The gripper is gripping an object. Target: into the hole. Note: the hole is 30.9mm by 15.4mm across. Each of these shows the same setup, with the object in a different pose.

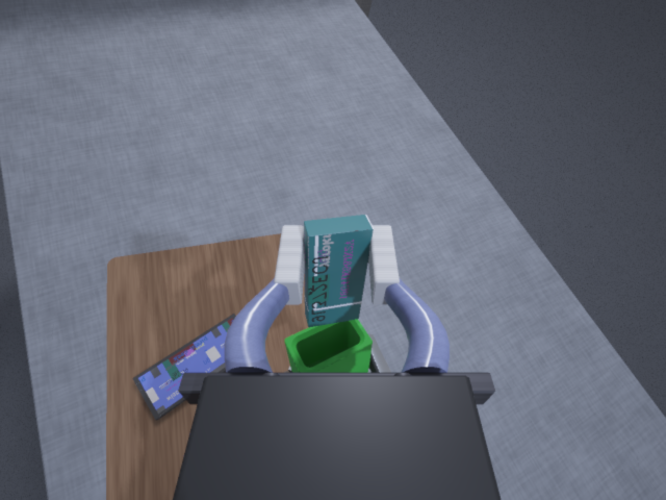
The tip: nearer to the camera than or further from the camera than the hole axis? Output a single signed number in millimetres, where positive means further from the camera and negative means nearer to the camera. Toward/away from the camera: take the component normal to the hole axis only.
7
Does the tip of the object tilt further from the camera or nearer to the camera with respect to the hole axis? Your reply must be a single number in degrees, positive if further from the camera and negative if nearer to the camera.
-5
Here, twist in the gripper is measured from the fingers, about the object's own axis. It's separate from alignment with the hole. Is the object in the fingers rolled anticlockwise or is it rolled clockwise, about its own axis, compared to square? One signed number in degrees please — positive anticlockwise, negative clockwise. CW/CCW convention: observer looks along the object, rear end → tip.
14
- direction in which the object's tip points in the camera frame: [-0.06, 0.73, 0.68]

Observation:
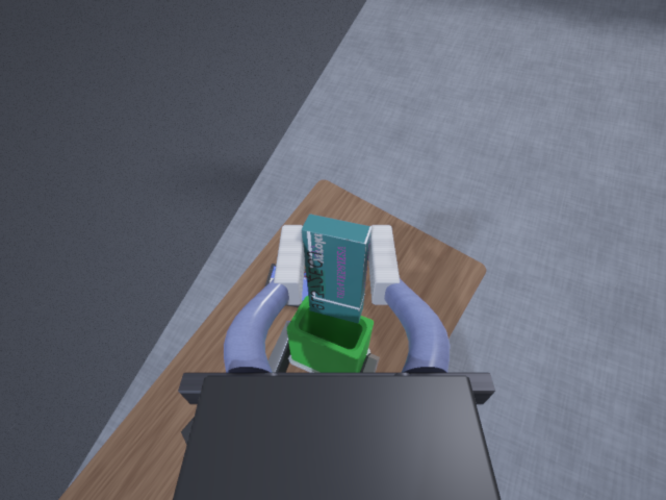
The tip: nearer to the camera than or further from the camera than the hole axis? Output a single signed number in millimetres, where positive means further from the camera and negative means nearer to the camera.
5
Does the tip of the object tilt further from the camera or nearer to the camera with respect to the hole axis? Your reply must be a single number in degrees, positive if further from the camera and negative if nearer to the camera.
-1
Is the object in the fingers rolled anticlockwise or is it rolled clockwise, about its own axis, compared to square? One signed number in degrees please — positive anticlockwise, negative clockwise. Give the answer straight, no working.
-17
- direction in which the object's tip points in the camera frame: [0.00, 0.67, 0.75]

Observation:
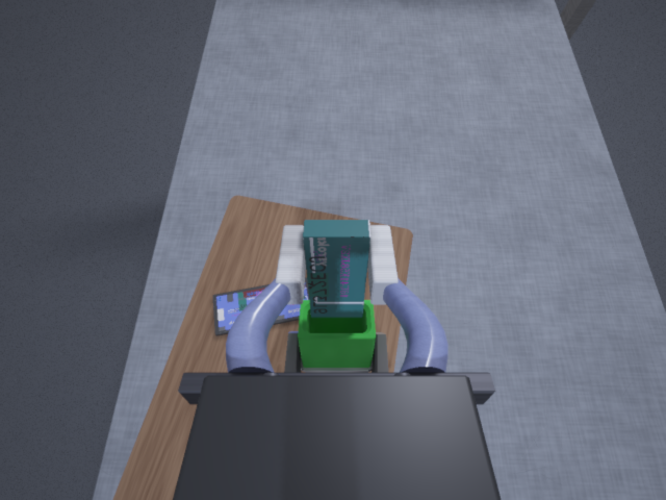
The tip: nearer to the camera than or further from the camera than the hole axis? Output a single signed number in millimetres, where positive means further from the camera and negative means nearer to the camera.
0
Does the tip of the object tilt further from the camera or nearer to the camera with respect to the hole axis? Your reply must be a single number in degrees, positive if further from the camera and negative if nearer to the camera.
0
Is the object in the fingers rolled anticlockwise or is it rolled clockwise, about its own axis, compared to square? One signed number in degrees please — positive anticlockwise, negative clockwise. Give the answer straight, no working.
0
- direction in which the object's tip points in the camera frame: [0.00, 0.67, 0.75]

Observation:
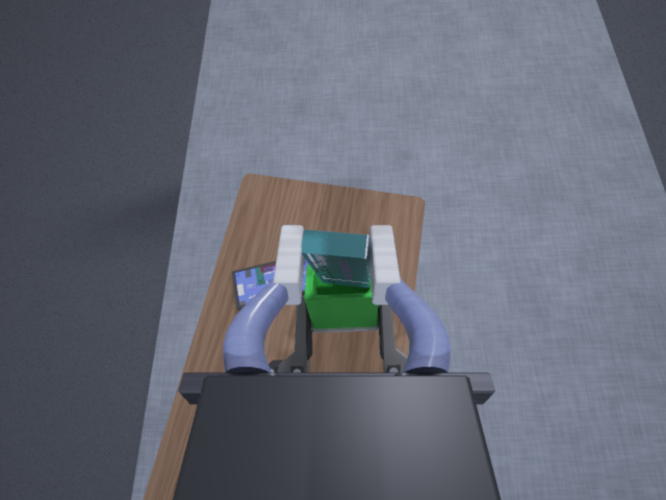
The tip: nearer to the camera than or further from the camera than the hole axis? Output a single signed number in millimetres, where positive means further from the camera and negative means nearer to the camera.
-1
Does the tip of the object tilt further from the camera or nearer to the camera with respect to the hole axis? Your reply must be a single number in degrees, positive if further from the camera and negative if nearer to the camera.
21
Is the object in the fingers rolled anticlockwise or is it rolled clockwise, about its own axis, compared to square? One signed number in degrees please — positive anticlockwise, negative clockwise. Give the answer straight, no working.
-7
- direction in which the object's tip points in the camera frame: [0.11, 0.28, 0.95]

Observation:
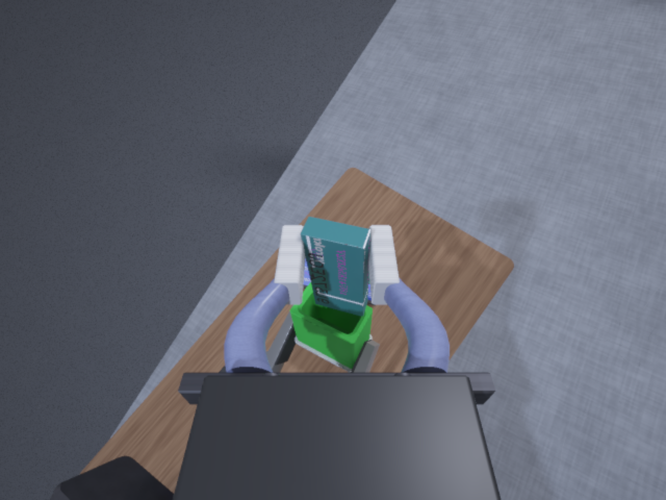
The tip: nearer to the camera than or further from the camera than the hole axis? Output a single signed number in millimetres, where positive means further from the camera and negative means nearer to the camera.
-1
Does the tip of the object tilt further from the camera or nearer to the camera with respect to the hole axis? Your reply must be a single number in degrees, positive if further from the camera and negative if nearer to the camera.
3
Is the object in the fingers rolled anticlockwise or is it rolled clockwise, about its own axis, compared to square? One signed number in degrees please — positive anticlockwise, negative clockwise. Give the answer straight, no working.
-18
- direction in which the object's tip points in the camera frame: [0.05, 0.59, 0.81]

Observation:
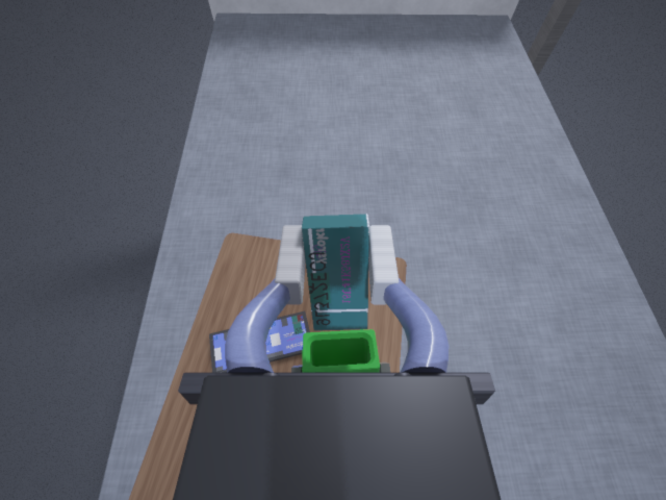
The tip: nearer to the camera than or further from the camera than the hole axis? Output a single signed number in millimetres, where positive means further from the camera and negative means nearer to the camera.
0
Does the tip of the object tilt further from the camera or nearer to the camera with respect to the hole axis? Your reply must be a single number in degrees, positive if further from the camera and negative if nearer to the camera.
-7
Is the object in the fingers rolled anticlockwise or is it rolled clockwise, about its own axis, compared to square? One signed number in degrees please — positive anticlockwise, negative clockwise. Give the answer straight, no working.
0
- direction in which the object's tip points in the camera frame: [0.04, 0.81, 0.59]
